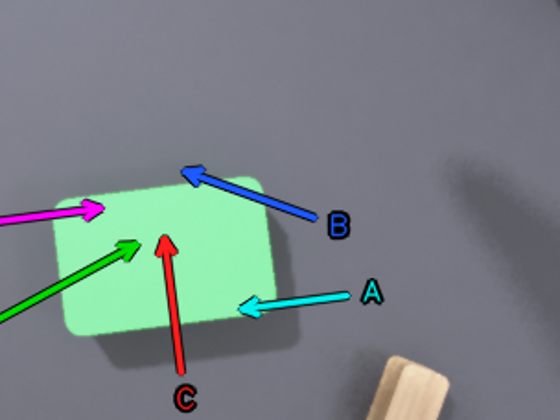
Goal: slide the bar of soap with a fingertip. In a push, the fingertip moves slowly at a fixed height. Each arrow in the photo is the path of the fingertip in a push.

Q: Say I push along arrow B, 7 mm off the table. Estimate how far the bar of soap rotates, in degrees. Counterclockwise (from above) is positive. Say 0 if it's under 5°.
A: 31
